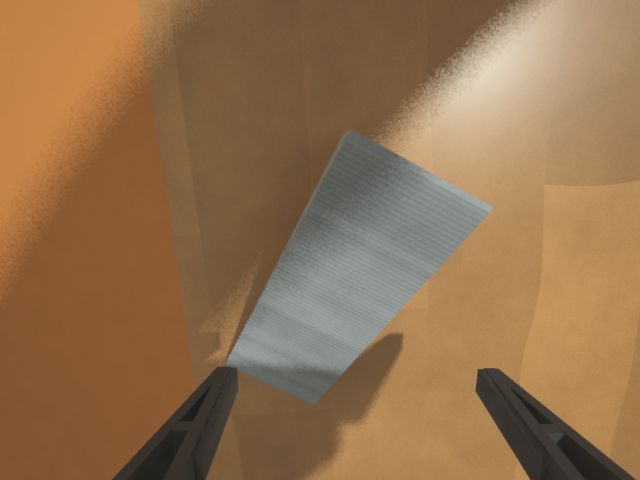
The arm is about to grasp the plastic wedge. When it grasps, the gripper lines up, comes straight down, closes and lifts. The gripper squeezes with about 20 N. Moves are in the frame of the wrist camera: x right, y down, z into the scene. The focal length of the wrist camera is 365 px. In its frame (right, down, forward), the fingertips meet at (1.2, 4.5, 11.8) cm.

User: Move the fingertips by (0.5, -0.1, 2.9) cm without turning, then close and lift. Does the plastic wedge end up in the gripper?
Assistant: No

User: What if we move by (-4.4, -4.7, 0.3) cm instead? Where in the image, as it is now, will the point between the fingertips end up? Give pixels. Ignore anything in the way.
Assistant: (223, 235)

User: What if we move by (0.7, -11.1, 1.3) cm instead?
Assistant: (373, 55)
